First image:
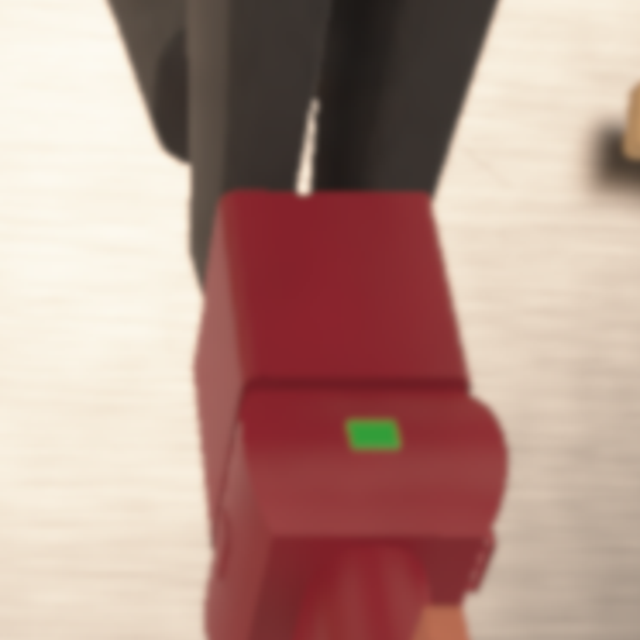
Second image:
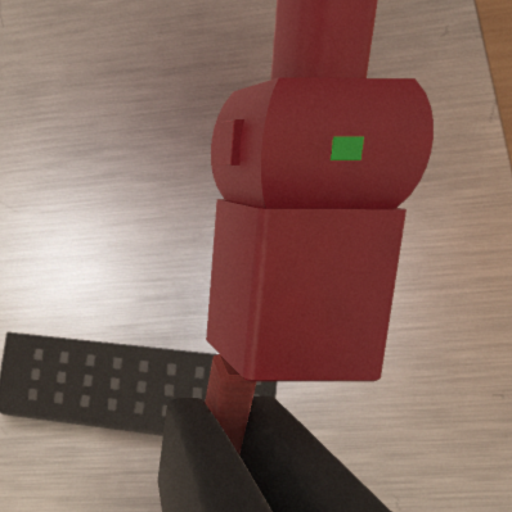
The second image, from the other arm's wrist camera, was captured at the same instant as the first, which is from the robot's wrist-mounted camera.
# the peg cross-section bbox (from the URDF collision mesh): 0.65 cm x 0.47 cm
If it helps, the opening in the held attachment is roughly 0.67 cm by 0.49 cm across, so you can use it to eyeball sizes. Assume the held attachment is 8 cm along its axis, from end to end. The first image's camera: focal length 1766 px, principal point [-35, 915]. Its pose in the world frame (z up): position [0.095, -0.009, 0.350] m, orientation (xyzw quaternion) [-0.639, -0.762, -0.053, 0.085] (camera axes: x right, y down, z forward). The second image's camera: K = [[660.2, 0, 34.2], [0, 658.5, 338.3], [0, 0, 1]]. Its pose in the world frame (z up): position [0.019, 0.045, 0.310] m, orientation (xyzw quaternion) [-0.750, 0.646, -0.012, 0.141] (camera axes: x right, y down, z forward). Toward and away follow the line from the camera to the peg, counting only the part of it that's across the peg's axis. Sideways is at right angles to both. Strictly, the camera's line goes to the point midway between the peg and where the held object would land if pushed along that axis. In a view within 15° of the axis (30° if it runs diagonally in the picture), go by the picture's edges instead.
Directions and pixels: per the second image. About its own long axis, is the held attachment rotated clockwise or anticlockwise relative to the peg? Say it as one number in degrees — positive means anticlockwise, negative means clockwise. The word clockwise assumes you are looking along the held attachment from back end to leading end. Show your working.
Across its leading end, its midline runs from [222, 359] to [347, 359]
Matched to the peg, that would run from [222, 359] to [347, 359]
So it's rolled about 0°
Answer: 0

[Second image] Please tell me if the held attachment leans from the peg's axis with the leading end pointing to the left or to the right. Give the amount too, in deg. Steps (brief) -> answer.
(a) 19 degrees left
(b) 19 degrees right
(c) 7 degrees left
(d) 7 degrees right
Leading end at [285, 359]
30 mm back along its center line: [314, 92]
If it were straight, that would be at [351, 101]
The difference has a component of 36.8 px to the left
At about 10.67 px/mm, that's 36.8 / 10.67 = 3.4 mm
Its back end leans asin(3.4 / 30) = 7° that way, so its leading end points to the right
Answer: d

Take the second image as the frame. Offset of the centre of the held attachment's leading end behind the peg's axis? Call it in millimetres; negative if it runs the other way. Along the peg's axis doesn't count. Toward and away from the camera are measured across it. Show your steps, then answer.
The second image: leading end at [285, 359], peg at [235, 363]
The first image: leading end at [306, 287], peg at [325, 342]
Let g be the gap along the axis, d the offset away from the second image's camera, and s the offset to the right in the second image
s ≈ 5.6 mm
In the second image it looks 1.6 mm out along the axis: 0.82 g + 0.57 d - 0.02 s = 1.6
In the first image it looks 0.3 mm across the axis (right is positive): -0.81 d - 0.59 s = 0.3
Solving: g = 5.2 mm, d = -4.4 mm
Answer: -4.4

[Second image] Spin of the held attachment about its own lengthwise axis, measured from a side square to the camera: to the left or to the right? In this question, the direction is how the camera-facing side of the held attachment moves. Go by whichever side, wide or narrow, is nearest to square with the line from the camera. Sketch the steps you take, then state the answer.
Across its leading end, its midline runs from [222, 359] to [347, 359]
Square to the camera, that would run from [220, 352] to [354, 366]
So it's rolled about 23° to the right
Answer: right

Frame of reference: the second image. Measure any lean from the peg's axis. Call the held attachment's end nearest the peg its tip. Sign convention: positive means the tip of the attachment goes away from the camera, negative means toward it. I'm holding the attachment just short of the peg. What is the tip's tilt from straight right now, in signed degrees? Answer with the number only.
-18

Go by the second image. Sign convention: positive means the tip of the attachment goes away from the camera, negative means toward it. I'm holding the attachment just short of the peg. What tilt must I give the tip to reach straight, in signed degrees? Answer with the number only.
18

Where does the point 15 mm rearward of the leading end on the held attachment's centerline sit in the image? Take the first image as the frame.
[329, 436]

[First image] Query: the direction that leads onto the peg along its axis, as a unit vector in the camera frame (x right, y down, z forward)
[-0.03, -0.65, 0.76]

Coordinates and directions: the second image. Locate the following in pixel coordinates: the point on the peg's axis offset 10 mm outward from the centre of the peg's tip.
[249, 298]

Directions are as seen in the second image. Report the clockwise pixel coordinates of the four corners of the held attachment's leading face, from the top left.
[203, 340], [317, 340], [384, 382], [245, 382]

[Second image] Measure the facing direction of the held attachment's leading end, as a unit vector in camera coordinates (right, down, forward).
[0.00, 0.96, 0.27]

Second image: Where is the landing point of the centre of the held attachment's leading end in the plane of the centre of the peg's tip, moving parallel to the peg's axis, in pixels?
[276, 393]

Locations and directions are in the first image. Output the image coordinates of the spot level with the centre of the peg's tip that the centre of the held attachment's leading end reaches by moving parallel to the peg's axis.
[293, 261]
